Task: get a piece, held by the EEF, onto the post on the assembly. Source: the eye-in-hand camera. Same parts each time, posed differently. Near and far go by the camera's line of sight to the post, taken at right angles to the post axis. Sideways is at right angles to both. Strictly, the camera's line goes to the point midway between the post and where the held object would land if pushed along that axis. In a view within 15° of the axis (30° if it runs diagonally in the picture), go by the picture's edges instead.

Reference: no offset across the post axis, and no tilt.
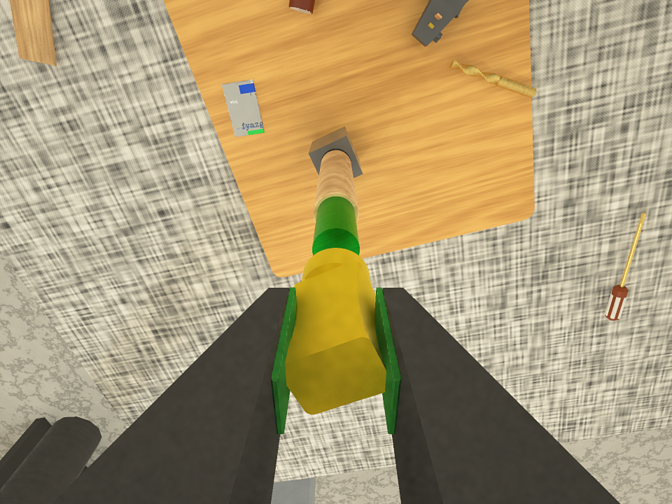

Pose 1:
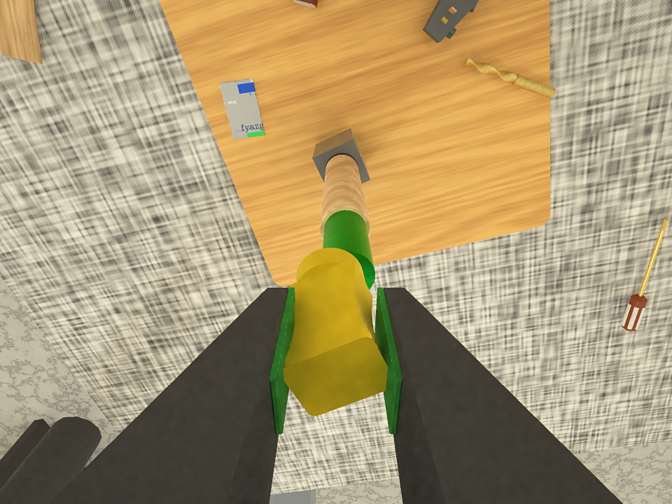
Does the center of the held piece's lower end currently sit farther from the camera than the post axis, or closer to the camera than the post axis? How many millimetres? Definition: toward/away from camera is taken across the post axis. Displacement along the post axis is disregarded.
Closer, 0.2 mm
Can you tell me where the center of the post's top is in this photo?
(348, 276)
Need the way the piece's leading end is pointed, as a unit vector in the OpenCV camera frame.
[-0.06, -0.45, 0.89]
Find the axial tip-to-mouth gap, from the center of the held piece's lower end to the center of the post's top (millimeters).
0.9 mm

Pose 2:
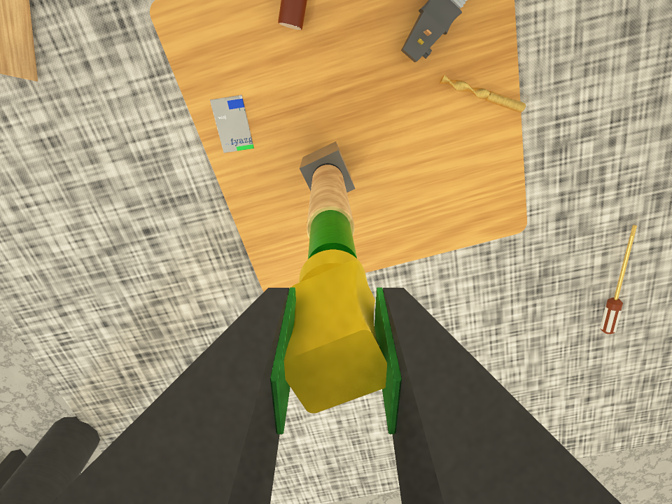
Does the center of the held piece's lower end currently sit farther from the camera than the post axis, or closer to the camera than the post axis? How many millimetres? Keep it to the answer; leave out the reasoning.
Farther, 0.1 mm
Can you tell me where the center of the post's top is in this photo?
(332, 266)
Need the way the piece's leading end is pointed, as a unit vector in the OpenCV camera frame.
[-0.03, -0.40, 0.91]
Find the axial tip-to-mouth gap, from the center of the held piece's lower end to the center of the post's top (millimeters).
10.5 mm

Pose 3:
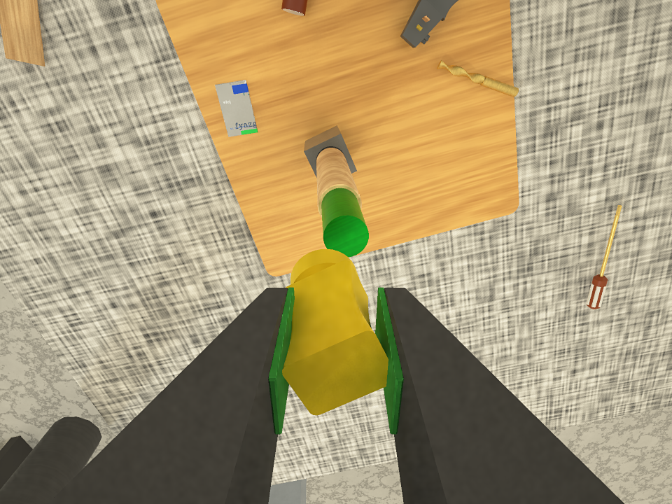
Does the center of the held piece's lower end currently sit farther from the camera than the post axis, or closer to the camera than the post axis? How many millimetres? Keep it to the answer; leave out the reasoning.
Farther, 2.1 mm
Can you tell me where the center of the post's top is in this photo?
(346, 237)
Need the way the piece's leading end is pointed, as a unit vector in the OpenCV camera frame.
[-0.12, -0.42, 0.90]
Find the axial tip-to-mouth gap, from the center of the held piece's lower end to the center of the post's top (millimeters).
28.7 mm

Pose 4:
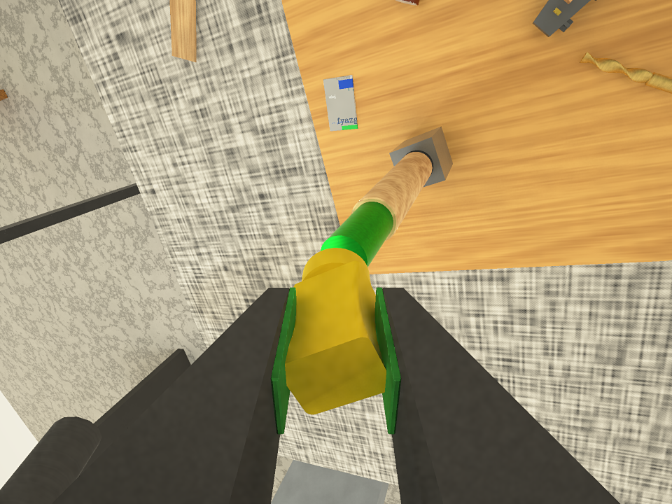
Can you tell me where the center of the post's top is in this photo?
(343, 258)
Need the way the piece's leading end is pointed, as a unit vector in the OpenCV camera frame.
[0.00, -0.45, 0.89]
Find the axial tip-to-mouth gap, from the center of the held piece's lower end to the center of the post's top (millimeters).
13.3 mm

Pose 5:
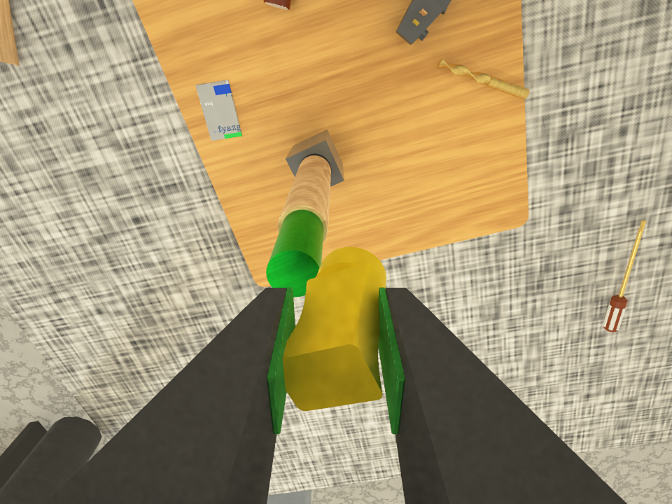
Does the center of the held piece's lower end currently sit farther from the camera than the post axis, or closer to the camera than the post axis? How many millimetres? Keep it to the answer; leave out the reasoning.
Closer, 2.1 mm
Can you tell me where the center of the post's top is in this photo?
(293, 274)
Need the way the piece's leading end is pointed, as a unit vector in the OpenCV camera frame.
[0.18, -0.48, 0.86]
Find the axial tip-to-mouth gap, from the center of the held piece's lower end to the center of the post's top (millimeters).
2.2 mm

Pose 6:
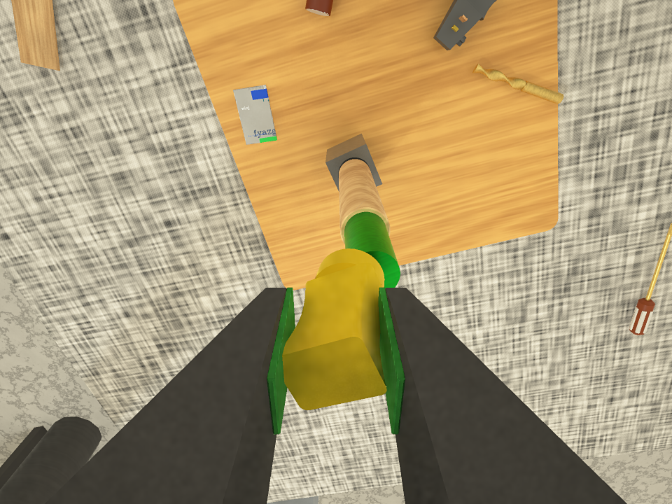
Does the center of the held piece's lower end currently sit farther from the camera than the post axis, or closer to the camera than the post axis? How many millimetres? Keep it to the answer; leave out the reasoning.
Closer, 1.8 mm
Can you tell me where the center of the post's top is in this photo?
(373, 275)
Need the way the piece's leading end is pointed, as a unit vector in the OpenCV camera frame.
[0.15, -0.43, 0.89]
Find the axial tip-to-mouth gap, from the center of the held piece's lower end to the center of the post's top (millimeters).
3.5 mm

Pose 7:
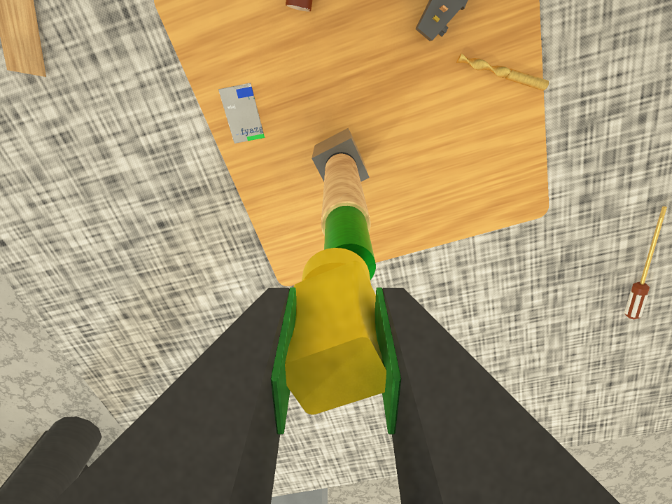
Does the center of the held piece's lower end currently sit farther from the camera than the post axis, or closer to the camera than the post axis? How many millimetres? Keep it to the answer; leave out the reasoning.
Farther, 0.2 mm
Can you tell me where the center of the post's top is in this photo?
(349, 267)
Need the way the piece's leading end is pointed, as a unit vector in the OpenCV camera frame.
[0.00, -0.45, 0.89]
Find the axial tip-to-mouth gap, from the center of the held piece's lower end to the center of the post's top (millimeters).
6.4 mm
